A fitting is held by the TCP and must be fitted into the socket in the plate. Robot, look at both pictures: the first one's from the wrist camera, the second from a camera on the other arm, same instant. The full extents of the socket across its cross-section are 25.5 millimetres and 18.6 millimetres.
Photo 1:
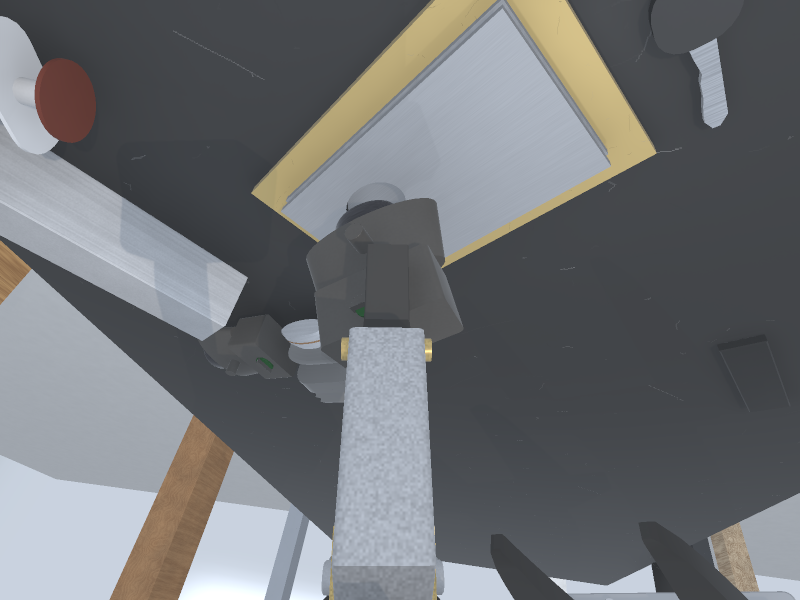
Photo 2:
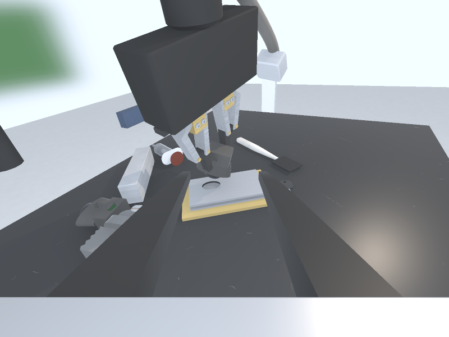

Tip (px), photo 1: (366, 219)
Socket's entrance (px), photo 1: (375, 207)
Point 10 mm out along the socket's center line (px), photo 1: (370, 225)
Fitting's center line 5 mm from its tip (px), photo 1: (369, 230)
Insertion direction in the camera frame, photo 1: [0.15, -0.79, 0.60]
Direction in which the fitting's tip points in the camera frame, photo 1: [-0.20, -0.81, 0.55]
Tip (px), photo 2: (212, 174)
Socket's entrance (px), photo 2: (211, 185)
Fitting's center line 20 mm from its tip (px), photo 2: (214, 164)
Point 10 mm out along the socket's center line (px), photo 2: (210, 179)
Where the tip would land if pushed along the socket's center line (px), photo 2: (214, 182)
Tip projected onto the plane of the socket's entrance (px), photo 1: (374, 193)
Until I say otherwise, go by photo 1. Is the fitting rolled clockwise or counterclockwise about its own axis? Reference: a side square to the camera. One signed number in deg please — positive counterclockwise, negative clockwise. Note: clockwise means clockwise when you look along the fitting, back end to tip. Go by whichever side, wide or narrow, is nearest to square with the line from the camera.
17.0
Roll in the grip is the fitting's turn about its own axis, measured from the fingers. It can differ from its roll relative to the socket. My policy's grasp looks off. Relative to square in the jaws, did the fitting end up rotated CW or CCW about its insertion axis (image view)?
CCW
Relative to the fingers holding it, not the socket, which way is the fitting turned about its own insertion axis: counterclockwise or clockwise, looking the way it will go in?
Counterclockwise
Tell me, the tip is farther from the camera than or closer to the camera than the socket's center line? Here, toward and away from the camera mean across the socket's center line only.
Closer
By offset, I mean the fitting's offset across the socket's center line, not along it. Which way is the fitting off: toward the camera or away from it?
Toward the camera, 6.1 mm.
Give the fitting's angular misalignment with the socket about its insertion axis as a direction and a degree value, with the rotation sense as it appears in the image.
clockwise 22.0 deg
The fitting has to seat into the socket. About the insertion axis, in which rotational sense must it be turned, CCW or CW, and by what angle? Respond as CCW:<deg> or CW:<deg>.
CCW:22.0
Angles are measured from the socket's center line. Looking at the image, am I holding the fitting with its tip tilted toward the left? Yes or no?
Yes
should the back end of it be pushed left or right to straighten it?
left
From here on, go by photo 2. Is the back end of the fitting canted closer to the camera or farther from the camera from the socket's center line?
Closer
